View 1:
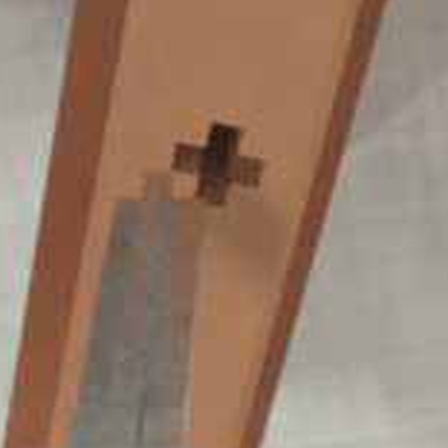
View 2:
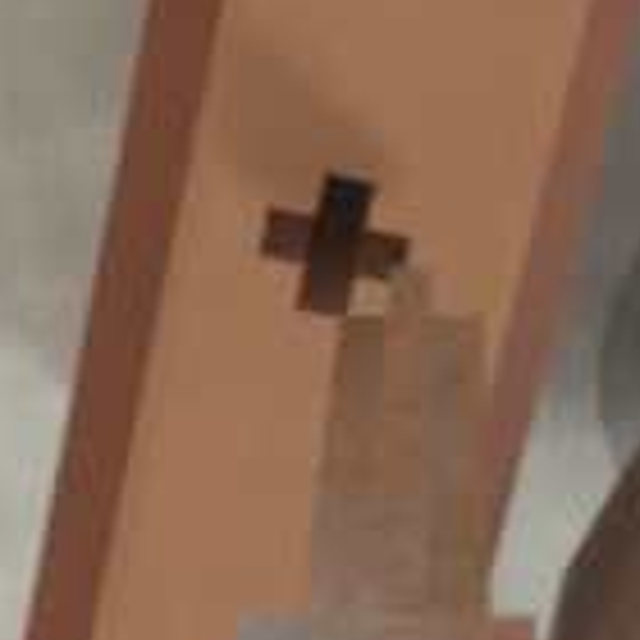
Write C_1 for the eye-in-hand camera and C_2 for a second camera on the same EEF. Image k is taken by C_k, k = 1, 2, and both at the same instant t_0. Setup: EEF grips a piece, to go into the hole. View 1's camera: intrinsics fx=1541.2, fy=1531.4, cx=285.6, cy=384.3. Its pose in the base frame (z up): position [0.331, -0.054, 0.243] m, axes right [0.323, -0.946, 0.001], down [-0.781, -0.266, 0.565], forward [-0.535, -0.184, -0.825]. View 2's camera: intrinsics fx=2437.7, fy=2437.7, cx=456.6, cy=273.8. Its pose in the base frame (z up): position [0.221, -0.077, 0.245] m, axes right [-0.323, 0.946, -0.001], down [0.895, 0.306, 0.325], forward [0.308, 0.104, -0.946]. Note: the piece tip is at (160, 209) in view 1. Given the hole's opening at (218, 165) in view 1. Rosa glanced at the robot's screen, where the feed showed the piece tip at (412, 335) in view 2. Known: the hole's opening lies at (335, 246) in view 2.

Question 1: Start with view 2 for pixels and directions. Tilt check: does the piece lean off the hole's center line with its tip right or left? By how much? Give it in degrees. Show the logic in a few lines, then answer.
Tip at (412, 335)
30 mm back along its center line: (398, 579)
If it were straight, that would be at (399, 576)
The difference has a component of 0.8 px left
At about 23.06 px/mm, that's 0.8 / 23.06 = 0.0 mm
Its rear end leans asin(0.0 / 30) = 0° that way
So: 0°
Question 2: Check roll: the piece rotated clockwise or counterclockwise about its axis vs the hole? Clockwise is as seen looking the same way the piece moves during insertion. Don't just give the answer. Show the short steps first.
Across its tip, its midline runs from (340, 335) to (484, 335)
Matched to the hole, that would run from (342, 320) to (482, 350)
So it's rolled about 13° counterclockwise
So: counterclockwise
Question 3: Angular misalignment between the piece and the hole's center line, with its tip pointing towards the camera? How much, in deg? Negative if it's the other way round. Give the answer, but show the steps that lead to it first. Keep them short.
If it were straight, the piece would be seen about 20° from end-on
It's seen about 21° from end-on
Its rear end leans 21 - 20 = 1° away from the camera, so its tip points towards the camera
So: 1
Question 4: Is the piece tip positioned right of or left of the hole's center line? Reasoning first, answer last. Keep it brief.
Tip at (412, 335), hole at (335, 246)
Gap along the axis ≈ 11.6 mm
Pushed straight in, it lands at (416, 267)
Its miss has a component of 82.2 px right
Scale that way ≈ 16.84 px/mm
Offset = 82.2 / 16.84 = 4.9 mm
So: right
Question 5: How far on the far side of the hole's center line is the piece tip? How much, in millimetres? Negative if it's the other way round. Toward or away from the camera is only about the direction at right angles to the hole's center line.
0.8
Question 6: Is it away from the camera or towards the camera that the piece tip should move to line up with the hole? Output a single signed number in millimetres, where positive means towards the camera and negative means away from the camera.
0.8
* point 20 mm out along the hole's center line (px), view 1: (209, 268)
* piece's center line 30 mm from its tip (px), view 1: (134, 397)
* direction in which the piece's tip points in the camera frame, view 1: [0.00, -0.56, 0.83]
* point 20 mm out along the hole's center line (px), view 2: (316, 368)
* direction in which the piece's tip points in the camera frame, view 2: [0.00, -0.33, 0.94]
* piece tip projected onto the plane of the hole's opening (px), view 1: (168, 153)
